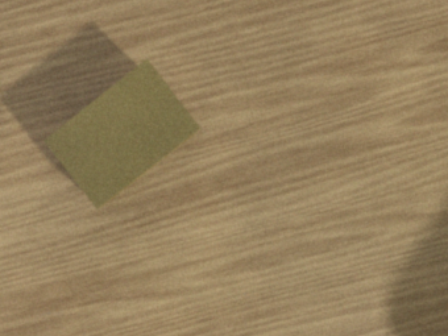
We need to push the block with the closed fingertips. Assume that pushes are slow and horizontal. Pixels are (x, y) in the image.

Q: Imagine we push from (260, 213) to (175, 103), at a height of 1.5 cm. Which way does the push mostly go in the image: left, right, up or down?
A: up

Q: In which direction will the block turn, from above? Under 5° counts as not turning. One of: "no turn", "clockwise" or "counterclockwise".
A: counterclockwise
